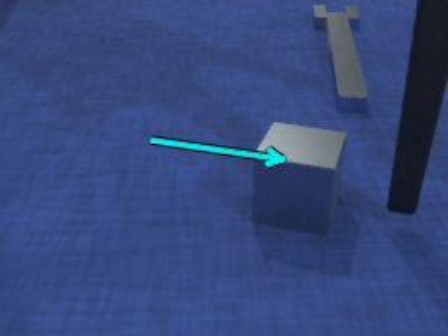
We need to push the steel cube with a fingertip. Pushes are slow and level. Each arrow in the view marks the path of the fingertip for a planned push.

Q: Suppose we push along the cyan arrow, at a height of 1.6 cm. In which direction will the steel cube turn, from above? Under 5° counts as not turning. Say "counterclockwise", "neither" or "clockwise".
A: clockwise
